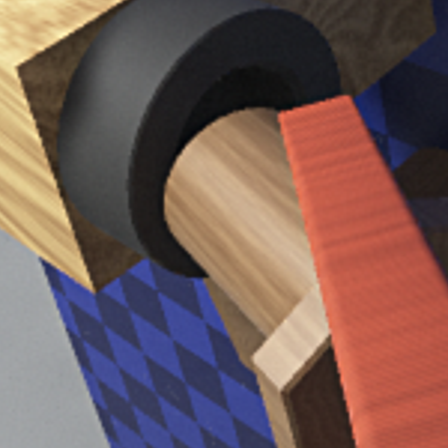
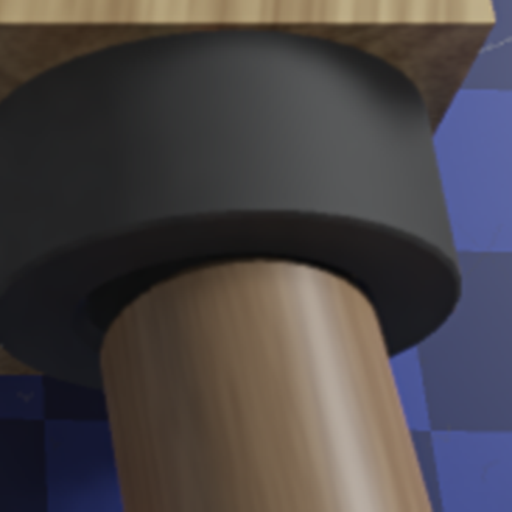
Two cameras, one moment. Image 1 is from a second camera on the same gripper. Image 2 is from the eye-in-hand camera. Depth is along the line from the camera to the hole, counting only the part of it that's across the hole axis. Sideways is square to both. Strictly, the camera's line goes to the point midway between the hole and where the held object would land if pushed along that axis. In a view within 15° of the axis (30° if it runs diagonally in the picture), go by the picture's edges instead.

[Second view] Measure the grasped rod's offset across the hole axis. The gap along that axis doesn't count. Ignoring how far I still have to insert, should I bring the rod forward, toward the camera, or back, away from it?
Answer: I should bring it back.
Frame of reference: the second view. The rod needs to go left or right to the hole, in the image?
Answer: Left
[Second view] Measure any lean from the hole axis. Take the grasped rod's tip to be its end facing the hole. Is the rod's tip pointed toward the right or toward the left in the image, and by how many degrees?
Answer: Toward the left, 4°
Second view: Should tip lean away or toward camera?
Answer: toward
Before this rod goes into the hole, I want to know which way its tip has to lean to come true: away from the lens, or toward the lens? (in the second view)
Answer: Toward the lens
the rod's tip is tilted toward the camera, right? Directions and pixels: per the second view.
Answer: no
